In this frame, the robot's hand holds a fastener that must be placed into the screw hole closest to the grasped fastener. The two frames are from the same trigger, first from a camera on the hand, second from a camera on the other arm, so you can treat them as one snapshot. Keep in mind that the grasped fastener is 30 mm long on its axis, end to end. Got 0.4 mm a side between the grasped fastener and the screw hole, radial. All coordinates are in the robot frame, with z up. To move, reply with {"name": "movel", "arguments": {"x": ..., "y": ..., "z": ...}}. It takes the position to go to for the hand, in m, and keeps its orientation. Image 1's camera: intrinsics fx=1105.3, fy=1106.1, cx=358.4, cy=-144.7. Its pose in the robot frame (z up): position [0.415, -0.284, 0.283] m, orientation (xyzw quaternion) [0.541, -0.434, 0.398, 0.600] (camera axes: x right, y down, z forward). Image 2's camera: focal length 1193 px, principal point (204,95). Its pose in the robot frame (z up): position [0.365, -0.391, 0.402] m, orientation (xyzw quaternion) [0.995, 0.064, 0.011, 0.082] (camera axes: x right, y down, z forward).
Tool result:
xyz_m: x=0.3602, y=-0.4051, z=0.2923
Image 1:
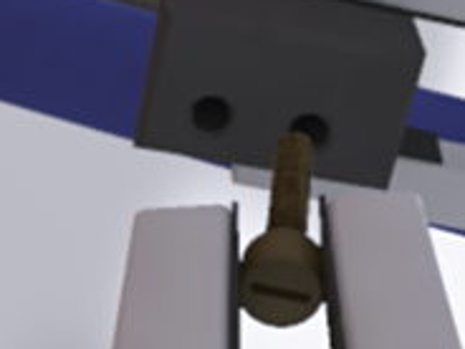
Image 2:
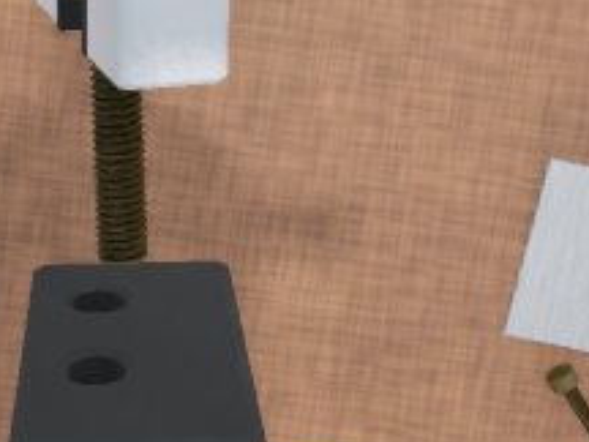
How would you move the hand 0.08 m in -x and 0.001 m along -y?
{"name": "movel", "arguments": {"x": 0.2802, "y": -0.4061, "z": 0.2923}}
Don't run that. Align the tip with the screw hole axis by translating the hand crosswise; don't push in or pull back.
{"name": "movel", "arguments": {"x": 0.3578, "y": -0.4058, "z": 0.2956}}
